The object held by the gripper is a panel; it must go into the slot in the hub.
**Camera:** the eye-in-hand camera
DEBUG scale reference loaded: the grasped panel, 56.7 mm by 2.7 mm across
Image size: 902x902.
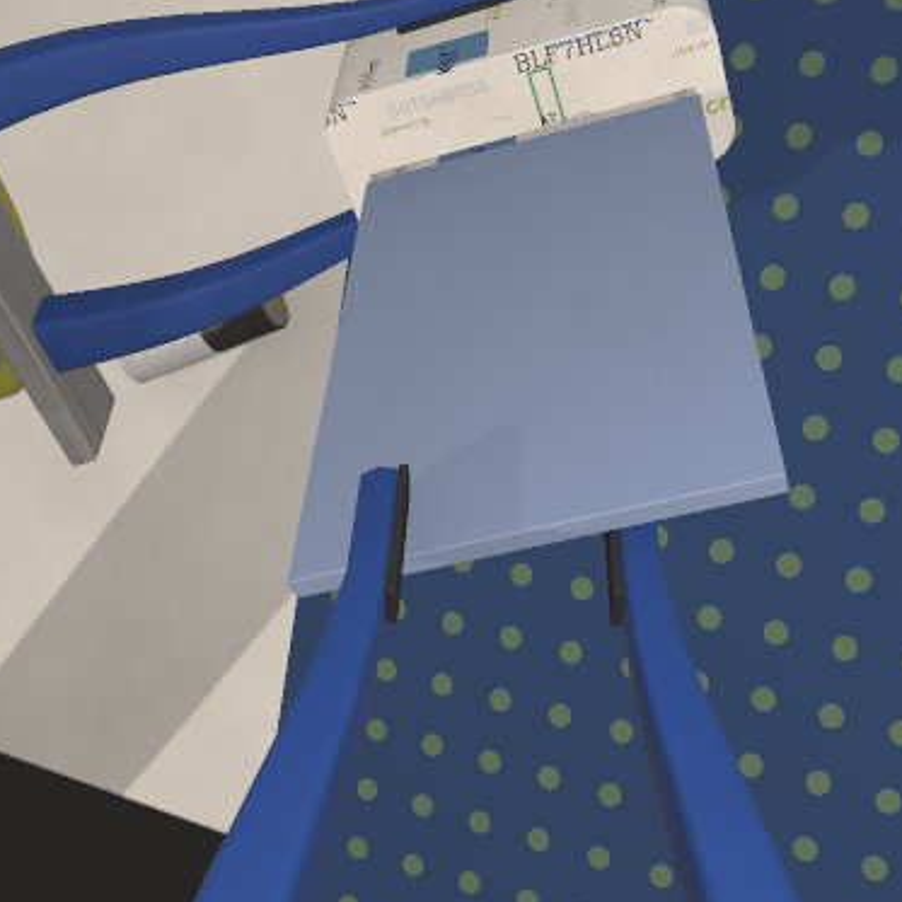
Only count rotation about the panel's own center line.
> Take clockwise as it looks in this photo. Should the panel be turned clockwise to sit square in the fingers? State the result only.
Yes
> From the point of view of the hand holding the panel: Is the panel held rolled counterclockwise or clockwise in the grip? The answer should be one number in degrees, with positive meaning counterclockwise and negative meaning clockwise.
17
